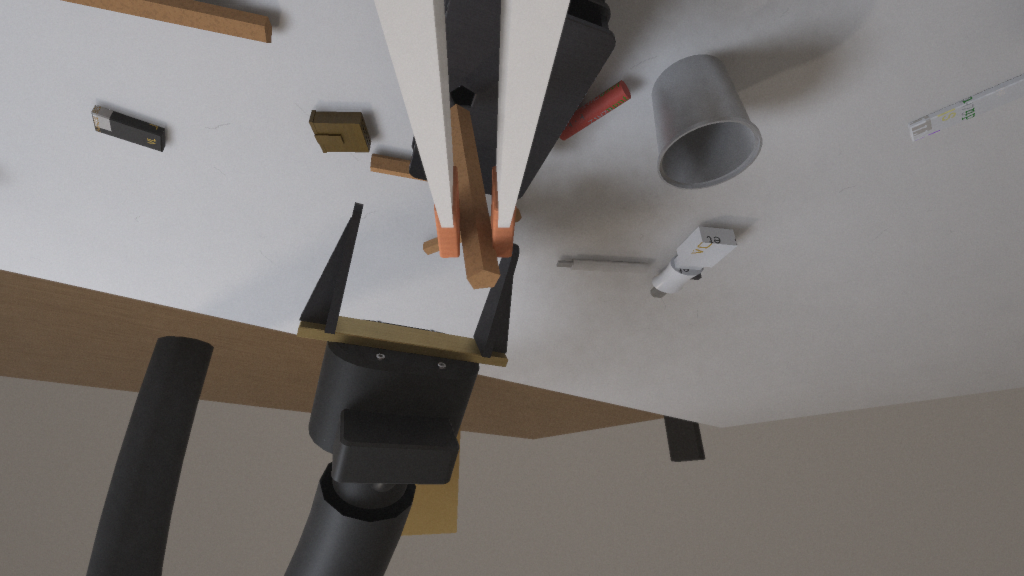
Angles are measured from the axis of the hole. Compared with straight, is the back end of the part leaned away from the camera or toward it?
Toward the camera
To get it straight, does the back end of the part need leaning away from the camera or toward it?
Away from the camera
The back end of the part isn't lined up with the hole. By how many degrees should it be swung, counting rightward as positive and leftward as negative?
-8°
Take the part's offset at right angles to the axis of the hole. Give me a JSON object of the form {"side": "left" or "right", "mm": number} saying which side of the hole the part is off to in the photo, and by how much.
{"side": "left", "mm": 1.9}
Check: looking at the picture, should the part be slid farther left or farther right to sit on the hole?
Farther right
